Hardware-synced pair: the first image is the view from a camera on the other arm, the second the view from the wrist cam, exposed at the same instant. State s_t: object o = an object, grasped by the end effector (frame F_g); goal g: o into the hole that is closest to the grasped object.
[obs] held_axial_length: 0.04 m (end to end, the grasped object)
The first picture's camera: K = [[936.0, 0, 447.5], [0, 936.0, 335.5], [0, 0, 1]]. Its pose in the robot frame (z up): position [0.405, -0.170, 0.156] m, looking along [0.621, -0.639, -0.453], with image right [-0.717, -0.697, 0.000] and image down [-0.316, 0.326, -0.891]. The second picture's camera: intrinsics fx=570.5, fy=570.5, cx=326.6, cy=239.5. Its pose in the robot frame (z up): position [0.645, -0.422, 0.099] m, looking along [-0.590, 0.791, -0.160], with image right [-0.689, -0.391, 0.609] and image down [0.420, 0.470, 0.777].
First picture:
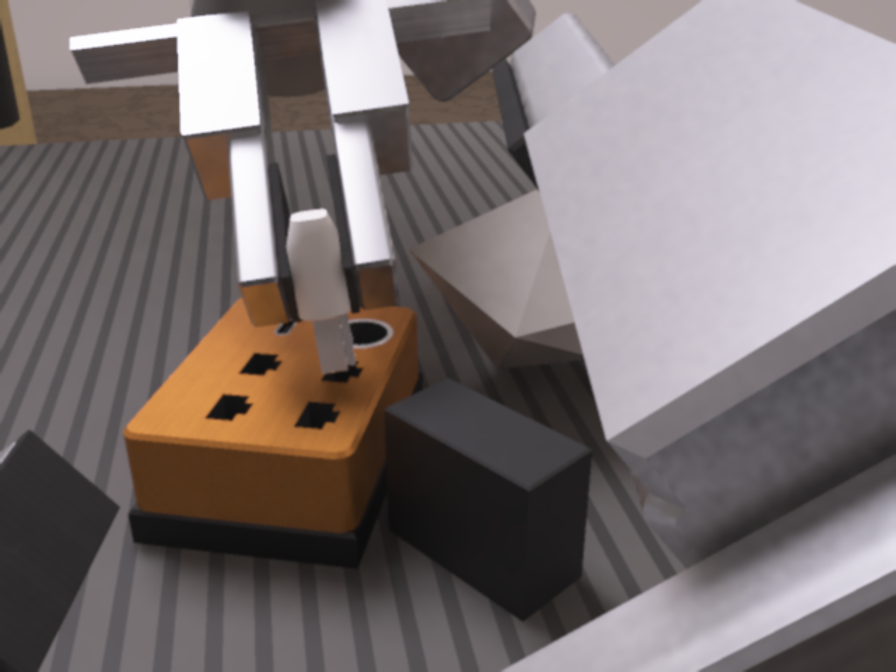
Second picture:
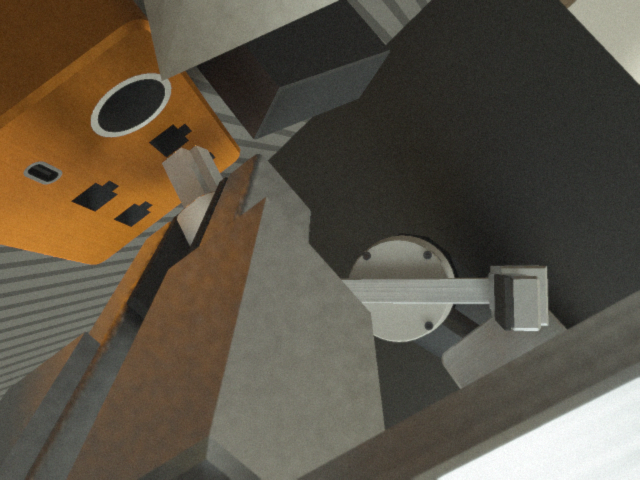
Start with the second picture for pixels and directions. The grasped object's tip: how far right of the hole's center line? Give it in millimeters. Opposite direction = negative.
0.4
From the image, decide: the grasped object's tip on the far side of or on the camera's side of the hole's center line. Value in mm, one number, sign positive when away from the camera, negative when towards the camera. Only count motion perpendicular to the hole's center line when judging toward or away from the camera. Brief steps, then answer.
The second picture: tip at [185, 159], hole at [169, 141]
The first picture: tip at [334, 364], hole at [340, 370]
Let g be the gap along the axis, d the offset away from the second picture's camera, and s the offset to the right in the second picture
s ≈ 0.4 mm
In the second picture it looks 5.9 mm out along the axis: 0.9 g + 0.44 d = 5.9
In the first picture it looks 1.7 mm out along the axis: 0.88 g - 0.45 d - 0.18 s = 1.7
Solving: g = 4.3 mm, d = 4.5 mm
Answer: 4.5
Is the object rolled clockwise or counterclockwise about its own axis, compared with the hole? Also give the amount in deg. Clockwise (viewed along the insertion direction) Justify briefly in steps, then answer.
Across its tip, its midline runs from [173, 169] to [198, 149]
Matched to the hole, that would run from [170, 168] to [200, 151]
So it's rolled about 17° counterclockwise
Answer: counterclockwise, 17°
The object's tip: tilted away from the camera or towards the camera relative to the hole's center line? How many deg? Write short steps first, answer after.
Tip at [185, 159]
10 mm back along its center line: [202, 191]
If it were straight, that would be at [208, 190]
The difference has a component of 1.6 px towards the camera
At about 1.42 px/mm, that's 1.6 / 1.42 = 1.1 mm
Its back end leans asin(1.1 / 10) = 6° that way, so its tip points away from the camera
Answer: away, 6°
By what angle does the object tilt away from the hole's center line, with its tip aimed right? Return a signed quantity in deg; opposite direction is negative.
9
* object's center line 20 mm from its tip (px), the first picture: [321, 291]
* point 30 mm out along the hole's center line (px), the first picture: [333, 267]
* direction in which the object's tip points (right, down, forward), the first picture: [0.12, 0.94, 0.32]
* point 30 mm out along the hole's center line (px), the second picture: [241, 235]
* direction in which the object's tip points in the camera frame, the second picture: [-0.47, -0.83, 0.28]
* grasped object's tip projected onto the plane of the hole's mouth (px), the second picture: [176, 147]
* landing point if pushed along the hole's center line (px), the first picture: [335, 379]
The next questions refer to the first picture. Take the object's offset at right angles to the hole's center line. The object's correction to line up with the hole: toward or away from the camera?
Away
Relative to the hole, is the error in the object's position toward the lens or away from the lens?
Toward the lens
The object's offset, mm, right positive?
-1.3 mm
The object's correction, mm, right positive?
1.3 mm
